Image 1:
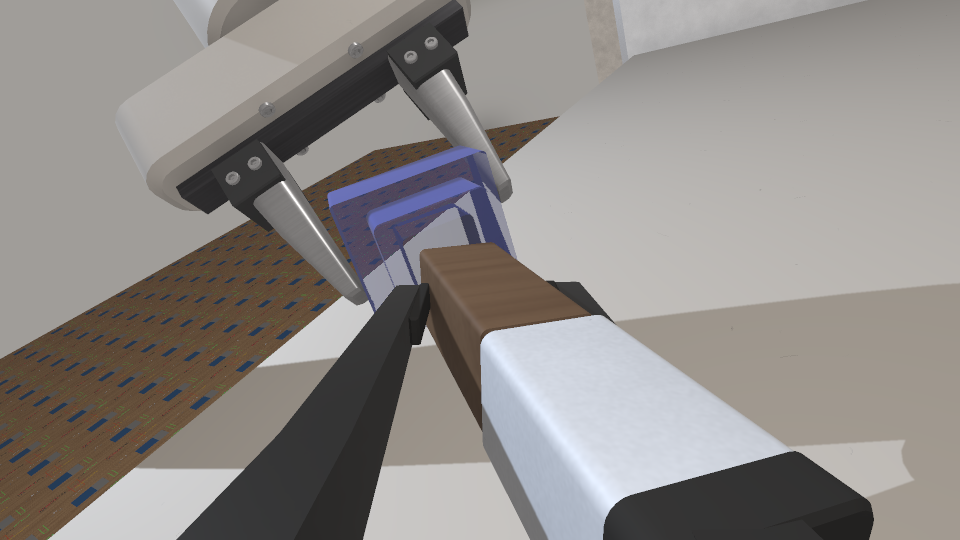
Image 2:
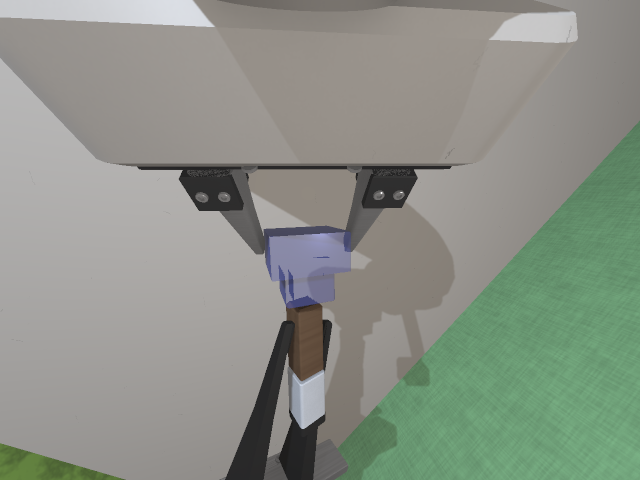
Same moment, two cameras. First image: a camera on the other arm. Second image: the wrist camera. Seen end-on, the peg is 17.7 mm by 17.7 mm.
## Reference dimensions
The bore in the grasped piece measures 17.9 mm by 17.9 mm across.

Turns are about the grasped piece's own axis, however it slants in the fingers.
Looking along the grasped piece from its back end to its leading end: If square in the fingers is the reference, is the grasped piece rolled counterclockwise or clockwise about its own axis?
counterclockwise
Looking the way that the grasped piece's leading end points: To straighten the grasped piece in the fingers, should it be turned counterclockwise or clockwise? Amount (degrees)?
15 degrees clockwise
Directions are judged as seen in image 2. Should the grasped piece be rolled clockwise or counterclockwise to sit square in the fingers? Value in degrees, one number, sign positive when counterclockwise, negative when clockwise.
-15
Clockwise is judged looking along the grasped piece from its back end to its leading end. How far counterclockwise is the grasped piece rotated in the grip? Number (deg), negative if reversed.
+15
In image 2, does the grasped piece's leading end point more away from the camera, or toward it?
away
